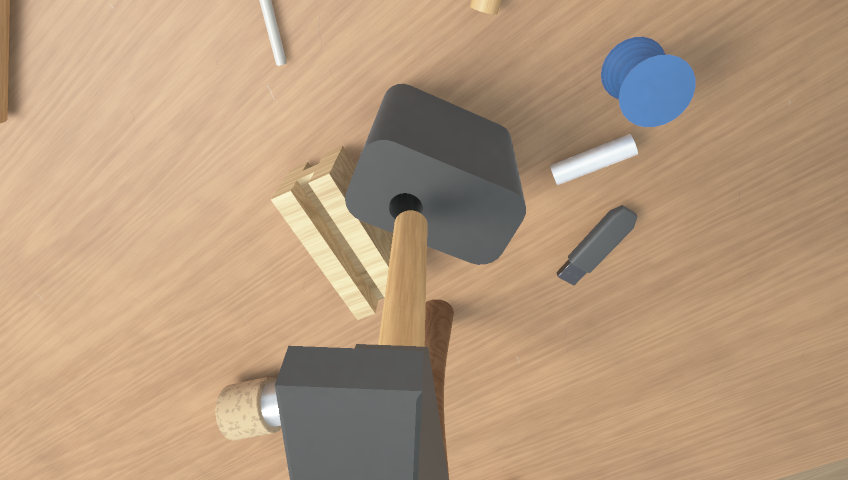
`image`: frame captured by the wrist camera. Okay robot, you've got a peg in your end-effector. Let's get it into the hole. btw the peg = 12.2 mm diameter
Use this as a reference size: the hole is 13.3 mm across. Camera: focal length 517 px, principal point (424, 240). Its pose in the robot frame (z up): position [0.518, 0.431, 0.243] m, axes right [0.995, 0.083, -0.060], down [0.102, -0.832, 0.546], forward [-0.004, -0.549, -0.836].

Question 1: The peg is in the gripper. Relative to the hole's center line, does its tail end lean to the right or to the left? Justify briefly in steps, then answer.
Leading end at (411, 225)
50 mm back along its center line: (404, 311)
If it were straight, that would be at (397, 315)
The difference has a component of 6.4 px to the right
At about 3.47 px/mm, that's 6.4 / 3.47 = 1.8 mm
Its tail end leans asin(1.8 / 50) = 2° that way, so its leading end points to the left
Answer: Right

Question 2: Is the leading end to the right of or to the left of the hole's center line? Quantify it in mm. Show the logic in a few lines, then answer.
Leading end at (411, 225), hole at (405, 208)
Gap along the axis ≈ 11.6 mm
Pushed straight in, it lands at (413, 209)
Its miss has a component of 7.6 px to the right
Scale that way ≈ 2.58 px/mm
Offset = 7.6 / 2.58 = 2.9 mm
Answer: Right, 2.9 mm

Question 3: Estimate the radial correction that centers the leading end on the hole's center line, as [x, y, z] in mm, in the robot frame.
[-3.0, 0.1, 0.0]

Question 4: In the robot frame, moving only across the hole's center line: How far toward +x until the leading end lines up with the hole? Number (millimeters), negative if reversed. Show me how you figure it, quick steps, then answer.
Move to the right ≈ -3.0 mm, along [1.00, -0.08, 0.00]
Move further from the camera ≈ 0.1 mm, along [-0.08, -1.00, 0.00]
x: -3.0 × 1.0 + 0.1 × -0.08 = -3.0 mm
Answer: -3.0

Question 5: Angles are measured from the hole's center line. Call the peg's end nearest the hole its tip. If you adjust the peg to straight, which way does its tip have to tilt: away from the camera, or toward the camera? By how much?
Toward the camera, 2 degrees

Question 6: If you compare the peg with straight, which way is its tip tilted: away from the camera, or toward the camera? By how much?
Away from the camera, 2 degrees

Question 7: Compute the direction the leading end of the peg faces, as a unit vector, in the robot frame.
[-0.04, -0.03, -1.00]

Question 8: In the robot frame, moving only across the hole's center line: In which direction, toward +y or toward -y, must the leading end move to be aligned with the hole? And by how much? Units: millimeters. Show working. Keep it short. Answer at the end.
Move to the right ≈ -3.0 mm, along [1.00, -0.08, 0.00]
Move further from the camera ≈ 0.1 mm, along [-0.08, -1.00, 0.00]
y: -3.0 × -0.08 + 0.1 × -1.0 = 0.1 mm
Answer: +y, 0.1 mm

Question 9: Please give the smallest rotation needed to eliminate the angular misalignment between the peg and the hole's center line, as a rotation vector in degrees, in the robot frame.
[2, -2, 0]

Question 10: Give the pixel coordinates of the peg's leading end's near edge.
(413, 210)

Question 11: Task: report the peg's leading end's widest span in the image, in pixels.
33 px

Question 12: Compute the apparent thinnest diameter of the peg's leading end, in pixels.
28 px

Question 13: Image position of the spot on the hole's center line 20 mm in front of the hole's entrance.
(400, 236)

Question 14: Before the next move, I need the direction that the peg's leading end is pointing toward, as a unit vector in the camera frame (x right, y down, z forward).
[0.02, -0.52, 0.85]
